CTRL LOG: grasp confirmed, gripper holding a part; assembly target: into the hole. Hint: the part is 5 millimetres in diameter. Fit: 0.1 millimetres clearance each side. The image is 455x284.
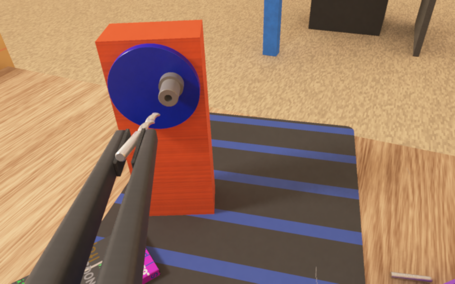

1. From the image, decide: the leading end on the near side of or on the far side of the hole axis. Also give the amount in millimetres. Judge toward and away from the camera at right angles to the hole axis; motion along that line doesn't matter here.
2 mm to the near side
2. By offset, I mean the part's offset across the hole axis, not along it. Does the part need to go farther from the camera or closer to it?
Farther from the camera, by 2 mm.
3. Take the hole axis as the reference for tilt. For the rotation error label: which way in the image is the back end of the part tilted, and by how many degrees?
Left, 10.2°
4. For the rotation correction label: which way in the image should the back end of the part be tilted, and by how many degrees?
Right, 10.2°
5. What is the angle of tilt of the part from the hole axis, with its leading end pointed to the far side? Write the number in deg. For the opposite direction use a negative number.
9.0
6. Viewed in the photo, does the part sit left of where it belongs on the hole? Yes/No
Yes
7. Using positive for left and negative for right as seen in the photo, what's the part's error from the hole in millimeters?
+5 mm
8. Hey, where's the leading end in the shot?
[156, 114]
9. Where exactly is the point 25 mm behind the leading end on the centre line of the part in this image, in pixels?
[142, 130]
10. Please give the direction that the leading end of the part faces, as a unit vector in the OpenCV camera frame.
[0.12, -0.42, 0.90]
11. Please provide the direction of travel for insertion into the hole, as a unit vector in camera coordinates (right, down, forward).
[0.00, -0.60, 0.80]
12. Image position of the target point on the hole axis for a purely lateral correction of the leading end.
[163, 118]
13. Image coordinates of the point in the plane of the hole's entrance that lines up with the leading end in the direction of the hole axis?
[161, 94]
